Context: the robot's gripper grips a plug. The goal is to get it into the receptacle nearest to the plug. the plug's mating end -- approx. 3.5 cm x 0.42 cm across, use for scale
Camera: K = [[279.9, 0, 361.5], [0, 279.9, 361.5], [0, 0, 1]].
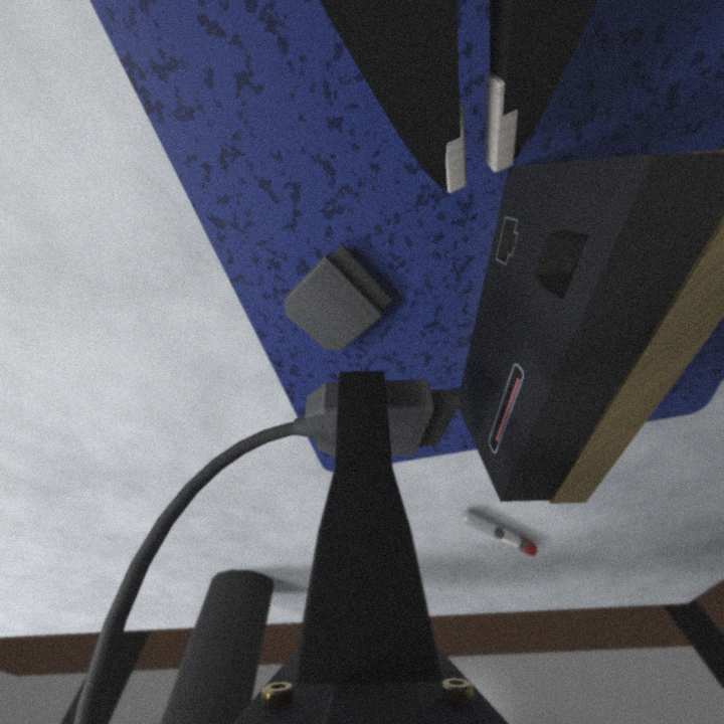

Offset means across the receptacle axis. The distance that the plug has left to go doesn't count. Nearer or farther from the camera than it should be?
nearer
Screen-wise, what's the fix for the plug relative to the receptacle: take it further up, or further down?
Take it further up on the screen.
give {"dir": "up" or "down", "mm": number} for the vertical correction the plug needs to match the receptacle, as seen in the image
{"dir": "up", "mm": 2.5}
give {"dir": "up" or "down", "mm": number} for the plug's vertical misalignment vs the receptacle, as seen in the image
{"dir": "down", "mm": 2.5}
